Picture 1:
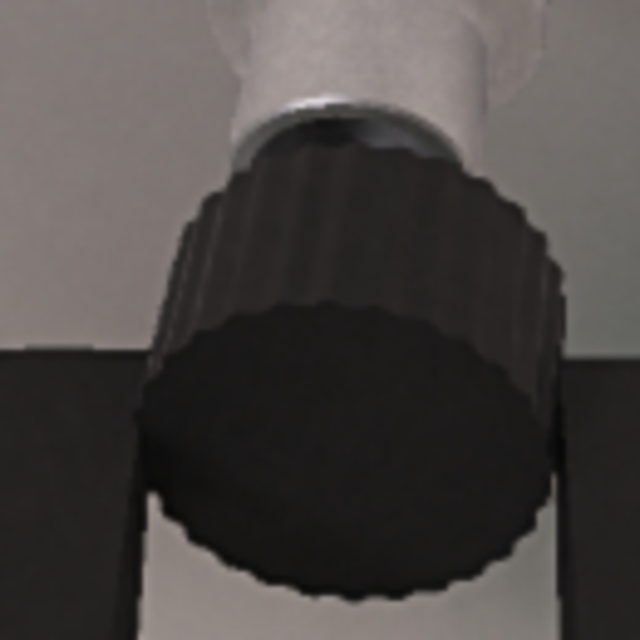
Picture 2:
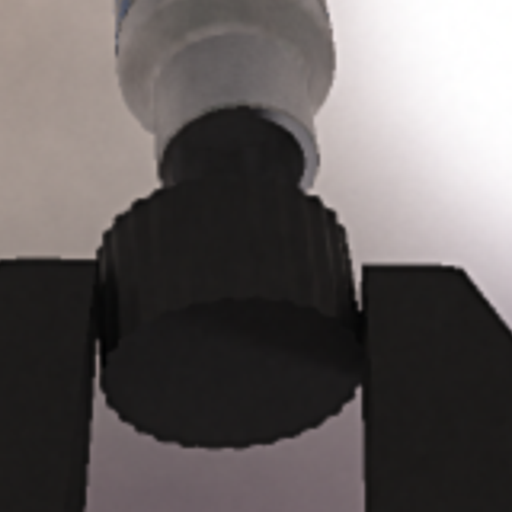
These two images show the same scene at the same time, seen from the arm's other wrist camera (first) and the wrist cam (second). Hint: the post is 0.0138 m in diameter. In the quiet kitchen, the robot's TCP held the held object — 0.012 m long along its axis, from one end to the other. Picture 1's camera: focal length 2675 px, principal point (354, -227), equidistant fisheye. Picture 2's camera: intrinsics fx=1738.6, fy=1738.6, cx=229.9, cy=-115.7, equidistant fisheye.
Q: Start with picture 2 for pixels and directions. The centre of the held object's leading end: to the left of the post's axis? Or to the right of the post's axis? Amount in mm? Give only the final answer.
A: Left, 2.1 mm

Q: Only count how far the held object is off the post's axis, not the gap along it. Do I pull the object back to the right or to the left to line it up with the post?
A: right
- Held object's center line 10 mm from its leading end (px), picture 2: (232, 357)
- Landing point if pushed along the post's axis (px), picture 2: (215, 185)
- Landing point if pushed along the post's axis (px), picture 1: (386, 170)
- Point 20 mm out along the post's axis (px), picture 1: (305, 483)

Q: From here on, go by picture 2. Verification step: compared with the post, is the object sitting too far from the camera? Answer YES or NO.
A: YES

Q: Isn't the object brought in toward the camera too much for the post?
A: No
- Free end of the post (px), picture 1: (350, 189)
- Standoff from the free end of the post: 9.1 mm
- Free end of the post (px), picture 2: (238, 168)
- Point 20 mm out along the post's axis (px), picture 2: (258, 336)
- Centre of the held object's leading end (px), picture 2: (222, 258)
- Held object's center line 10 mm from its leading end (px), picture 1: (346, 432)

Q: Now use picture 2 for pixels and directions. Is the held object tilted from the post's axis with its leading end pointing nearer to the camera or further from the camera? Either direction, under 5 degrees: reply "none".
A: Nearer

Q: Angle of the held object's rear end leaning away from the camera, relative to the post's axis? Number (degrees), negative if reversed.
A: 8
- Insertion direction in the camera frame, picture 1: [0.11, -0.61, 0.78]
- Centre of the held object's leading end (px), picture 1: (368, 298)
